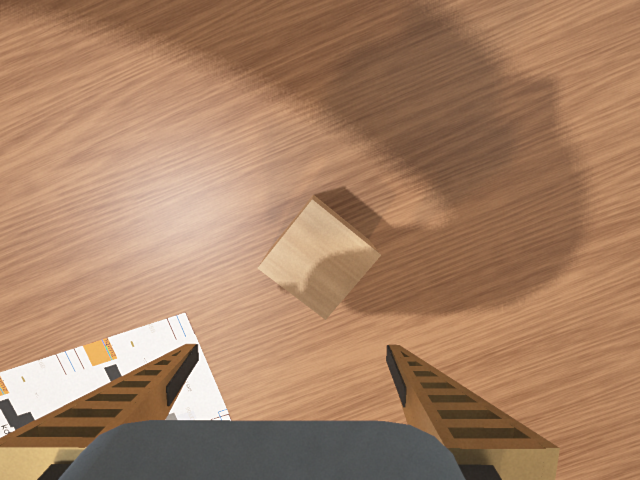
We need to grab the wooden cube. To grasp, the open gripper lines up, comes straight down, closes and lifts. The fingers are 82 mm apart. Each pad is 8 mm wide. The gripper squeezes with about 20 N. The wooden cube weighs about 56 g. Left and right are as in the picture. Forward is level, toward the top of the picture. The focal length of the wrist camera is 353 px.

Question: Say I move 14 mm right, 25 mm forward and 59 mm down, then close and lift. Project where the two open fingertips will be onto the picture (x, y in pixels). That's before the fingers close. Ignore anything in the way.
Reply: (253, 262) and (392, 263)

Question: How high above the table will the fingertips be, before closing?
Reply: 20 mm

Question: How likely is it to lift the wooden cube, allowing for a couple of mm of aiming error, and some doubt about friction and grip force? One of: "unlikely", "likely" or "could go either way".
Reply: likely
